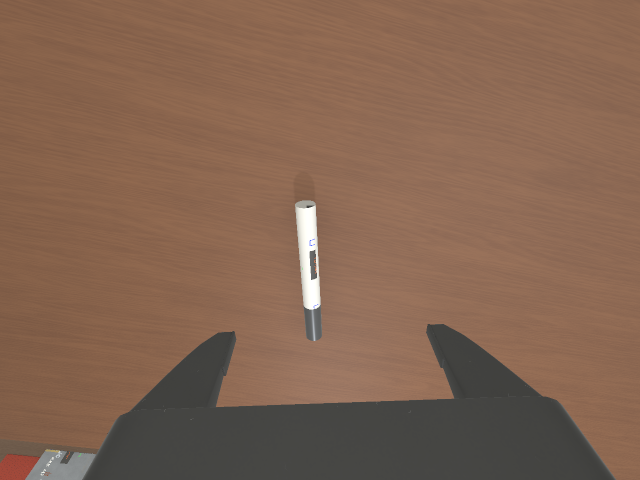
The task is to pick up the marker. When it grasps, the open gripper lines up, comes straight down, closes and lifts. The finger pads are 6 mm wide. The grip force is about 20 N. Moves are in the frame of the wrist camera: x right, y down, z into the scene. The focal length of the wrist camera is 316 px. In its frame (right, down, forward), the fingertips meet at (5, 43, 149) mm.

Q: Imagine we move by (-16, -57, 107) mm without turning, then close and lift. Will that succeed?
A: Yes

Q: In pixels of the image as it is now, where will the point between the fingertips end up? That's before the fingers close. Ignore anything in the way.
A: (306, 222)

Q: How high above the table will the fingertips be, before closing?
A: 6 mm
